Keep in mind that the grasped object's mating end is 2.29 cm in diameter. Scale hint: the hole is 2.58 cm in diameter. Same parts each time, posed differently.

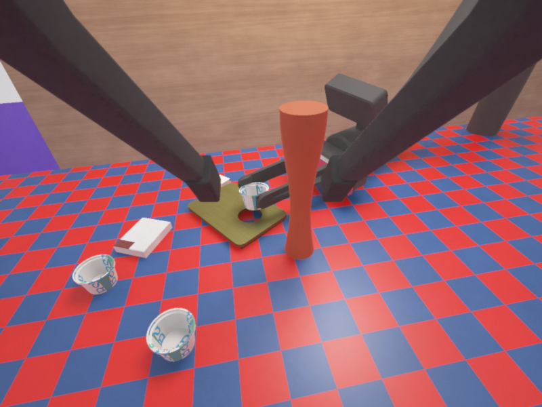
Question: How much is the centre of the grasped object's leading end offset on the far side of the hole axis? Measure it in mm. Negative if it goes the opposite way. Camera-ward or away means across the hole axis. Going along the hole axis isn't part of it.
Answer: 4

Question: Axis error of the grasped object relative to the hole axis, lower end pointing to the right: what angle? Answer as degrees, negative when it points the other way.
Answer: 2

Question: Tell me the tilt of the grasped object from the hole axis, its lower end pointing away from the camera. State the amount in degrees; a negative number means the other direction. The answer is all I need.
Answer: -7

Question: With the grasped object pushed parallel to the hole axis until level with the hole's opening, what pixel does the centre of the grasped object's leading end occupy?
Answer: (256, 212)

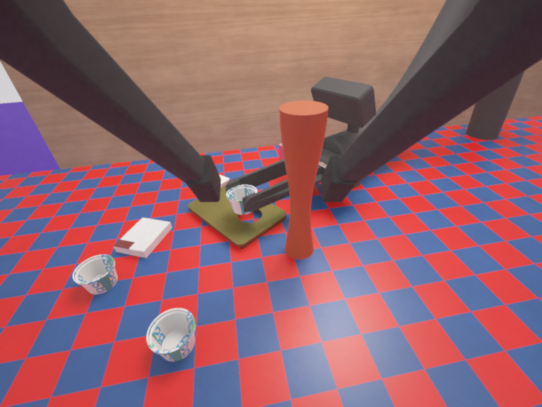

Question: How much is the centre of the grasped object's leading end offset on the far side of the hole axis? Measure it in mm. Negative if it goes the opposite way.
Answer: -6

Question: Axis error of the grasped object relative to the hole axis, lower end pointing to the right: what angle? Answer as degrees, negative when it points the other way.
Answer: 2

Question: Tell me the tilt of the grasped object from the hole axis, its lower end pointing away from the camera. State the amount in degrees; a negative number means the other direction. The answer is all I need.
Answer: -3

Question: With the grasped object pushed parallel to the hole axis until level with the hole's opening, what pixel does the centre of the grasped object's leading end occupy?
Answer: (245, 218)

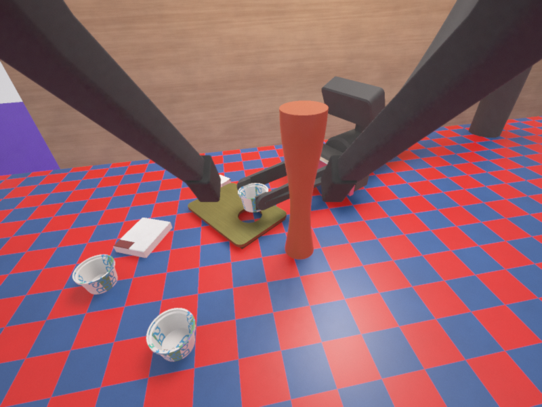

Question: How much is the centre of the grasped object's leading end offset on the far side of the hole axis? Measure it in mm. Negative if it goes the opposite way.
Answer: 1

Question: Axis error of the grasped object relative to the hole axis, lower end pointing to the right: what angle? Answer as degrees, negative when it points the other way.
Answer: 1

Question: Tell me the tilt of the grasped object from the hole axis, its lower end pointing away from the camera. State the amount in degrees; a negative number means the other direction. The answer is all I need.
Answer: -3

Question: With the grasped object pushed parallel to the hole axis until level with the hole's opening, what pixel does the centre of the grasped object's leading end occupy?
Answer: (255, 213)
